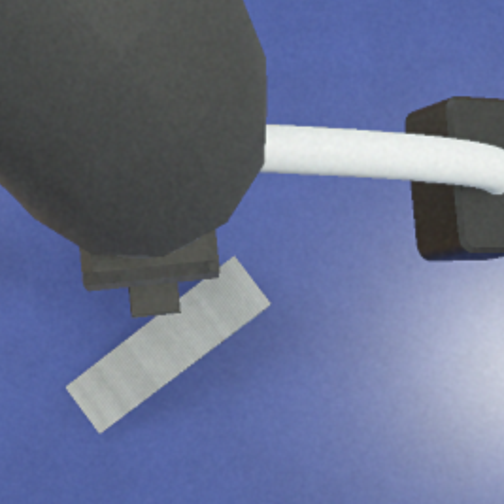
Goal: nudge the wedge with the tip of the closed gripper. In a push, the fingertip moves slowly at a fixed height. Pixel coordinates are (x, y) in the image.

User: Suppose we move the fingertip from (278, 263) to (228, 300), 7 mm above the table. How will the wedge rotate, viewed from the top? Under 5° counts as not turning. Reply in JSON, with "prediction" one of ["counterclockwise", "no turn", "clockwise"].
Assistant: {"prediction": "no turn"}
